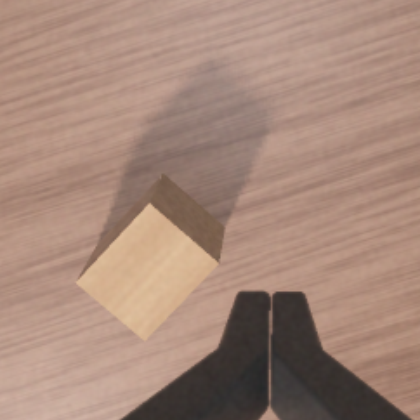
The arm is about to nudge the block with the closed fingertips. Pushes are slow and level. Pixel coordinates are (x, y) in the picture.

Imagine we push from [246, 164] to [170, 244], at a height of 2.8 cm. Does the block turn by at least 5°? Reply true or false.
false
